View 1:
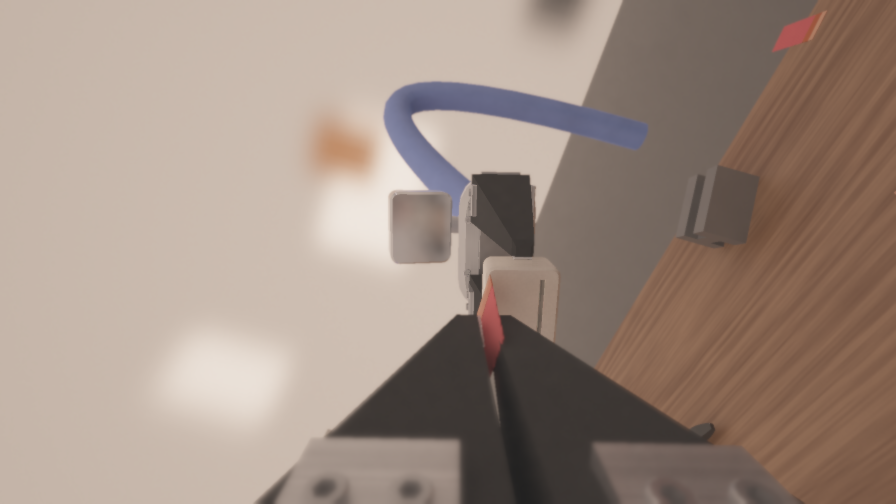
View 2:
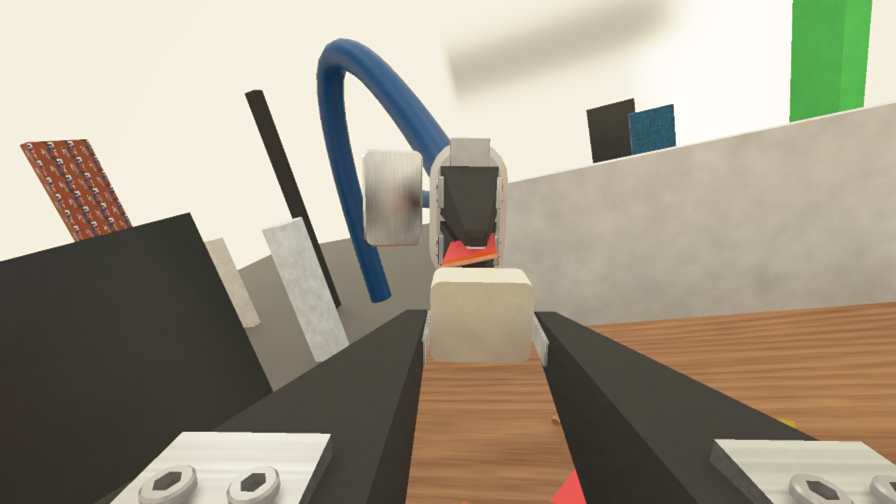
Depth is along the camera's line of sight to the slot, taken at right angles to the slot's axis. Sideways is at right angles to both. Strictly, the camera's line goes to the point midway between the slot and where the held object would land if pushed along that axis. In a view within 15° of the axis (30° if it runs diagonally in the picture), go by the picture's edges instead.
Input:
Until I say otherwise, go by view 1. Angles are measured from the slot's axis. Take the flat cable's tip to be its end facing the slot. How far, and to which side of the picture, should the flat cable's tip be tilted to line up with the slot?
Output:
2° to the left

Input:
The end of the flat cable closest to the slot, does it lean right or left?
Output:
It leans right.

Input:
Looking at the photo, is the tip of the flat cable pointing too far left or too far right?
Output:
It's pointing too far right.

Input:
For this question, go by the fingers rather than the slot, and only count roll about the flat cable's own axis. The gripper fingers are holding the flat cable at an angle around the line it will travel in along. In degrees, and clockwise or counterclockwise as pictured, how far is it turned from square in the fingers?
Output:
14 degrees, clockwise

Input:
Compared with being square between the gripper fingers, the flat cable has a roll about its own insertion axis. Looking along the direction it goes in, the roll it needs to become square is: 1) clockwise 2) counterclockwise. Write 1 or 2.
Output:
2

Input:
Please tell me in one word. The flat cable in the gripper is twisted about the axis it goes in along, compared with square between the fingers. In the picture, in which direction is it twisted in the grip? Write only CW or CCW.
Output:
CW

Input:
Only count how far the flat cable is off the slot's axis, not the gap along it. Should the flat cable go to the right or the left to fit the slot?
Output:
It should go to the right.

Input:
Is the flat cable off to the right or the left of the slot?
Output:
It's off to the left.

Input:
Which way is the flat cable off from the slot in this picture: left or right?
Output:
left

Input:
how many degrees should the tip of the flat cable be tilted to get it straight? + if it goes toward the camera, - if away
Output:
-4°

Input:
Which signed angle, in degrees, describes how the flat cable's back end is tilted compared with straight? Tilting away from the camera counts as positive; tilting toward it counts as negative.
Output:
+4°

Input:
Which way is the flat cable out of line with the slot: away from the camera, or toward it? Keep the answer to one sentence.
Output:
It is out of line toward the camera.

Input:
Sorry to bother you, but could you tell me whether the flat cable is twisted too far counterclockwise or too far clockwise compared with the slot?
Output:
Clockwise

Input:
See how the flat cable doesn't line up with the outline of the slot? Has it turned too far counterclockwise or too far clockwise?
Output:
clockwise

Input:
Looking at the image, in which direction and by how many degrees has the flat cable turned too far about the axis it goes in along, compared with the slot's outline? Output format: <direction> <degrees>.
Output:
clockwise 14
